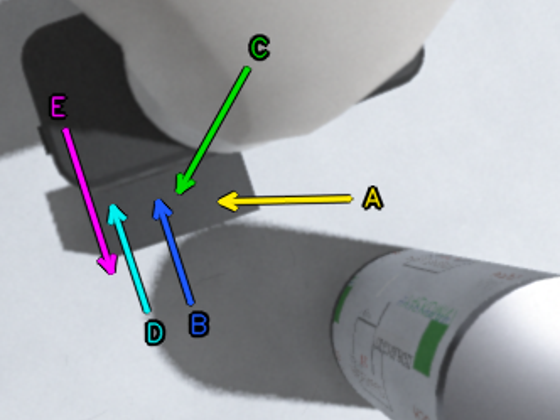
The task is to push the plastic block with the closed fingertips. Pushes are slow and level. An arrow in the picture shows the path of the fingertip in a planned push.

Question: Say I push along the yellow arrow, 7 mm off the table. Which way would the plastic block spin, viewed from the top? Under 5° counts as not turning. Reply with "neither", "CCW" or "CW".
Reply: neither

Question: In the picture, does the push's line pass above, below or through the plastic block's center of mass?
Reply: Through it

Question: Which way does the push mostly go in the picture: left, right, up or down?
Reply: left

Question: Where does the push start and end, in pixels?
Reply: From (349, 198) to (221, 201)
